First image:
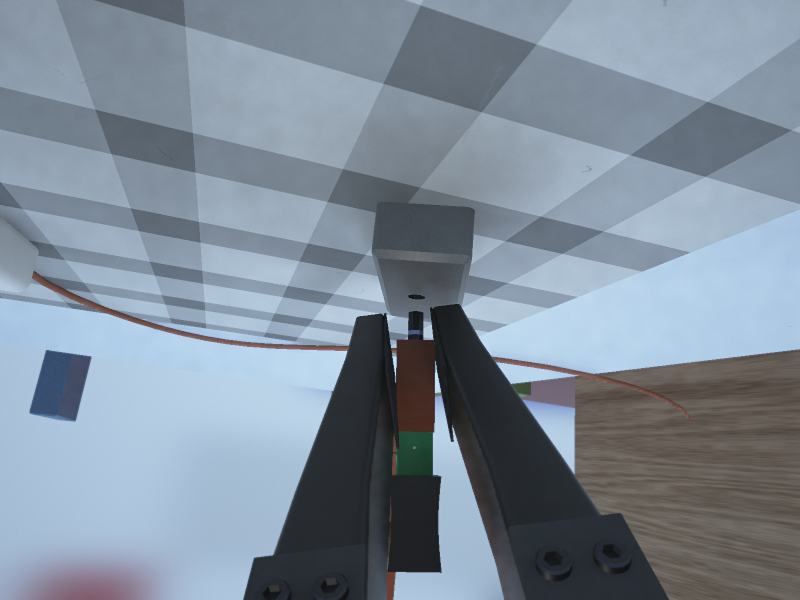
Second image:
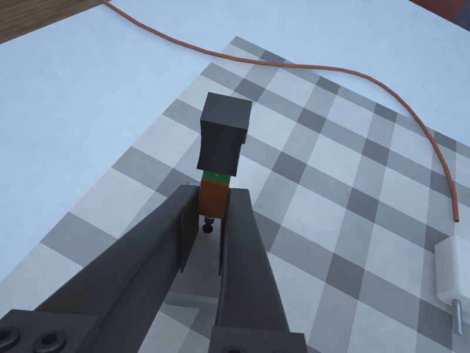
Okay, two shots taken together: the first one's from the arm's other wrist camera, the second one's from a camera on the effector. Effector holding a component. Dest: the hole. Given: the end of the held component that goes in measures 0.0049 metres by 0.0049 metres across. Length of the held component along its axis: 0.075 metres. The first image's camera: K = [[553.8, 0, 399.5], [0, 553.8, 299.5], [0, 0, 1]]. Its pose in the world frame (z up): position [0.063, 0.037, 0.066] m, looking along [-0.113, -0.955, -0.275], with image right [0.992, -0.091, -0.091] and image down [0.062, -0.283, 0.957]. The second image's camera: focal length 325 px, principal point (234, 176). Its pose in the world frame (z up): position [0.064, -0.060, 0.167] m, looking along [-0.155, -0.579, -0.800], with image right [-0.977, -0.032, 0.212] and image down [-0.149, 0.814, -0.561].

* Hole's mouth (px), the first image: (416, 297)
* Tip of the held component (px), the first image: (415, 313)
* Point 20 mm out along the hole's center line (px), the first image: (411, 358)
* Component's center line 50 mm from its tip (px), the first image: (414, 474)
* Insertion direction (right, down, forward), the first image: [0.09, -0.96, 0.27]
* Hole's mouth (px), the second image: (207, 228)
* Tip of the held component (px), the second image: (209, 220)
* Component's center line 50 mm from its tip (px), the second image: (219, 159)
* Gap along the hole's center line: 4.8 mm
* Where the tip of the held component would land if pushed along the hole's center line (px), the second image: (207, 224)
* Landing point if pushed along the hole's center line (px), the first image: (417, 298)
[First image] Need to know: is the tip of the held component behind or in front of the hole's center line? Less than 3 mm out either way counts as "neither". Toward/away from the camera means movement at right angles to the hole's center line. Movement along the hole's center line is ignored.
neither
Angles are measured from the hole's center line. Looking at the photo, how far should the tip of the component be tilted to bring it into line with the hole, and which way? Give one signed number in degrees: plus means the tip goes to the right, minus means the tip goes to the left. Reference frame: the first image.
4°
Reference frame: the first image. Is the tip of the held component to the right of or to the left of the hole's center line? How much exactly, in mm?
Right, 0.3 mm
